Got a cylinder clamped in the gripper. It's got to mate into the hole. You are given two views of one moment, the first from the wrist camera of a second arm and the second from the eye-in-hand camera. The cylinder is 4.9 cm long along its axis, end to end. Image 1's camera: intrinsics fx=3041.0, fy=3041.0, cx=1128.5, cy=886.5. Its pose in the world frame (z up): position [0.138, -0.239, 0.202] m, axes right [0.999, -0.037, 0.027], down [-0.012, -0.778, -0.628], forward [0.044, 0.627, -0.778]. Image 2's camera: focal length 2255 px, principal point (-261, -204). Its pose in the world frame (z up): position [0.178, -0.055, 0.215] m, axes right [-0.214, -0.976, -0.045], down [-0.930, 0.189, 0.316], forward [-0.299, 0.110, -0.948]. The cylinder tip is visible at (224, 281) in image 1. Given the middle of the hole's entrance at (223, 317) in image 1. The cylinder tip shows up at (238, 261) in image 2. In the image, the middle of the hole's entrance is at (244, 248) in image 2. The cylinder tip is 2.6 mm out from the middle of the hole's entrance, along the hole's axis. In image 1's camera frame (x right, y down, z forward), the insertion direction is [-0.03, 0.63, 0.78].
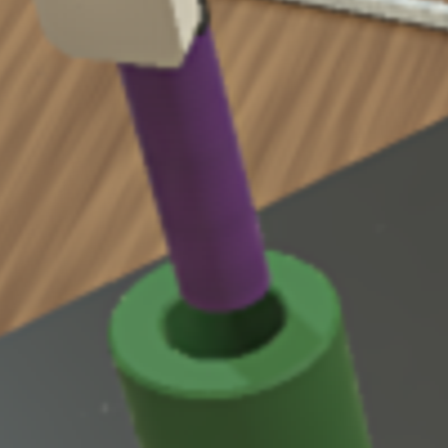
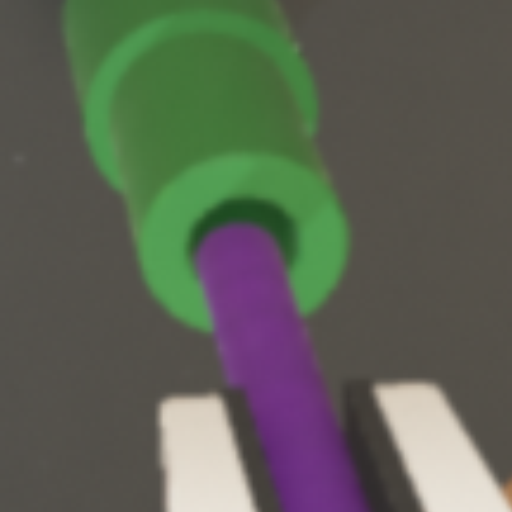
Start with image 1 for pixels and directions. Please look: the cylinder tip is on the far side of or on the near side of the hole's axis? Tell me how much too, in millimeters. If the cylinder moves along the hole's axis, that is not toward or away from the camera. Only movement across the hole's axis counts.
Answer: 1 mm to the far side
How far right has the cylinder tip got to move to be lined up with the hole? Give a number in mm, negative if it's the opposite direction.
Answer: -1
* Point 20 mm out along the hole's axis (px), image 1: (161, 85)
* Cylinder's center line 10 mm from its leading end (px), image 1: (195, 167)
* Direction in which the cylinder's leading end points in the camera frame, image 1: [-0.03, 0.63, 0.77]
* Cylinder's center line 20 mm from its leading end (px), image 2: (284, 409)
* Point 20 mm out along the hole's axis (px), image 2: (292, 392)
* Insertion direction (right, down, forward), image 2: [0.05, -0.32, 0.95]
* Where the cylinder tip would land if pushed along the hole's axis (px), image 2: (233, 244)
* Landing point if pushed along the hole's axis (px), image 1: (232, 310)
